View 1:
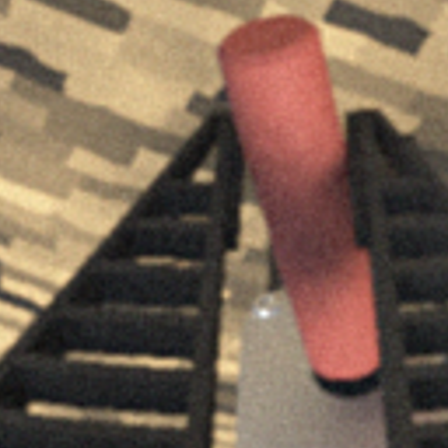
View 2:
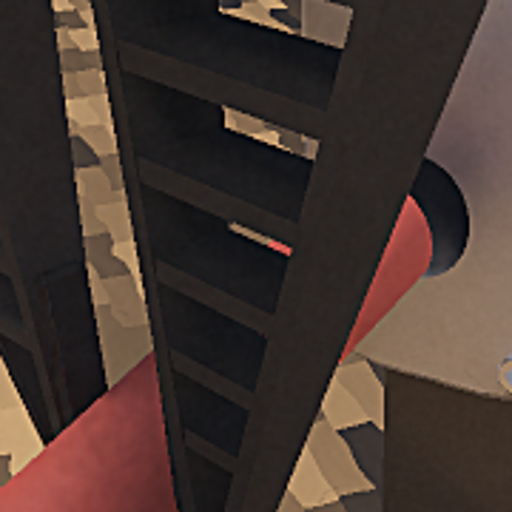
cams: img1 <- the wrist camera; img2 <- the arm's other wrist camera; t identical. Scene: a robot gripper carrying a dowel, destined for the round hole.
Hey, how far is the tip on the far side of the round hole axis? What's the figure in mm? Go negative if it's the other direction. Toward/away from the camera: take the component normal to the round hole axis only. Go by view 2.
0
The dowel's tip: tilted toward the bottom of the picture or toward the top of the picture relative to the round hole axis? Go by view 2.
Up
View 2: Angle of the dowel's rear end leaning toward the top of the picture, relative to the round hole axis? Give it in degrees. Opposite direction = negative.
-5
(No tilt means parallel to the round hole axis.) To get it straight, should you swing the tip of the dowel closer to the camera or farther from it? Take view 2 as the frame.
farther
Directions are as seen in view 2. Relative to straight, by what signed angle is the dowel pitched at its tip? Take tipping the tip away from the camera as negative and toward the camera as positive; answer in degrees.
+8°
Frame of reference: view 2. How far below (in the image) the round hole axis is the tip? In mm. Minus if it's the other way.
-1
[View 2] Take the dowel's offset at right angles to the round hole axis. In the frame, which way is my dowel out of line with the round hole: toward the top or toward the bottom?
top
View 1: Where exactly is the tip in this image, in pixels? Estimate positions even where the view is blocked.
[348, 351]
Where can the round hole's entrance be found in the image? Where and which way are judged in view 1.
[352, 363]
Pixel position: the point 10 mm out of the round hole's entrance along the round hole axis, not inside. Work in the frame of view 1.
[340, 333]
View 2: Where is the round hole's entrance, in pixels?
[412, 217]
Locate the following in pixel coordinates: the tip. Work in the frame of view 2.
[383, 226]
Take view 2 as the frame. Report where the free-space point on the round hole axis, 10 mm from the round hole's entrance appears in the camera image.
[368, 252]
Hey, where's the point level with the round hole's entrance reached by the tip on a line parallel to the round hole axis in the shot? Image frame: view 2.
[408, 206]
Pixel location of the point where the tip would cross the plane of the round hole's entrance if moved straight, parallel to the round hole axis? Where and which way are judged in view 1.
[356, 368]
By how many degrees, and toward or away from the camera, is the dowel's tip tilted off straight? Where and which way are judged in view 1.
8 degrees, toward the camera.
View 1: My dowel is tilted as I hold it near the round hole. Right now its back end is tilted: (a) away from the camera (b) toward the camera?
a
